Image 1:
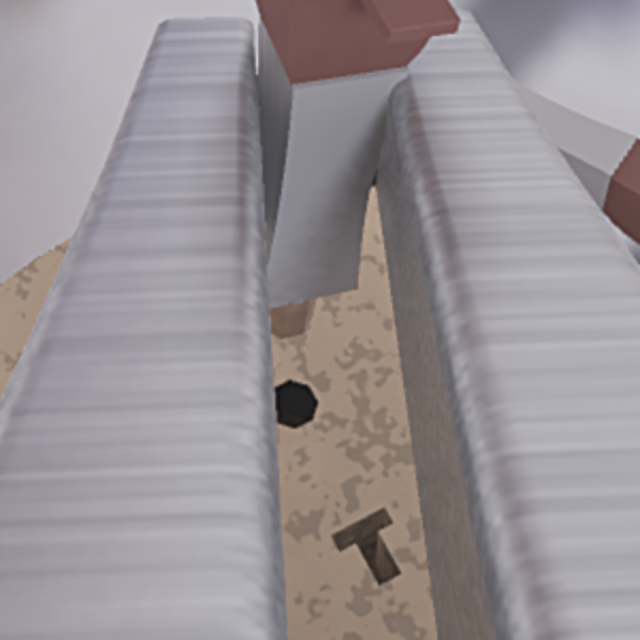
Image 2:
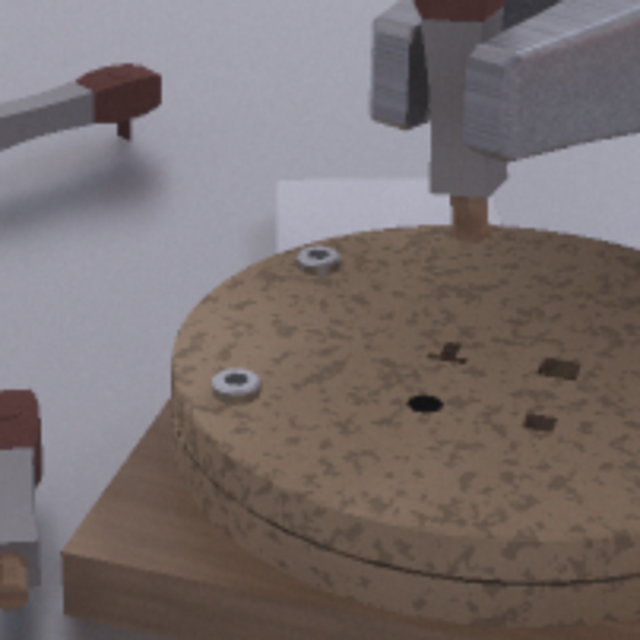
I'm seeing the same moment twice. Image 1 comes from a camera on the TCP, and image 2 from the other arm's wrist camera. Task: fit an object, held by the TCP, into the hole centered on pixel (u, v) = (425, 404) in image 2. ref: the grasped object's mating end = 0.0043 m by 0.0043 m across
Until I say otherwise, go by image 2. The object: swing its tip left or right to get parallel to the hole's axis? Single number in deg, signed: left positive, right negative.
5
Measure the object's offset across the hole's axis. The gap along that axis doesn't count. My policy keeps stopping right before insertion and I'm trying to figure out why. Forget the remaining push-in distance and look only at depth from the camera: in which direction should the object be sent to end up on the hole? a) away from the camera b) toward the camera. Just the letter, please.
b
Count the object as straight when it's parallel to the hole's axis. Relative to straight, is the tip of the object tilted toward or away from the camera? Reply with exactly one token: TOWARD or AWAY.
TOWARD
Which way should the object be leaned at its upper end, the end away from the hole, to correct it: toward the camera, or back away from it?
Toward the camera
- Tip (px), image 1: (283, 314)
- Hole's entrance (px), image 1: (292, 403)
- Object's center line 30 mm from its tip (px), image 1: (333, 32)
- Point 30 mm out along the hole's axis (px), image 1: (296, 196)
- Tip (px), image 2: (470, 236)
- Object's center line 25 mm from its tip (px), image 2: (463, 46)
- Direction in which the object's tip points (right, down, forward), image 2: [0.13, 0.91, 0.40]
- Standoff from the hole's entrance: 22.9 mm
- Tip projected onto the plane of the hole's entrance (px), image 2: (460, 391)
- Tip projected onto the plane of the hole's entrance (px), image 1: (281, 464)
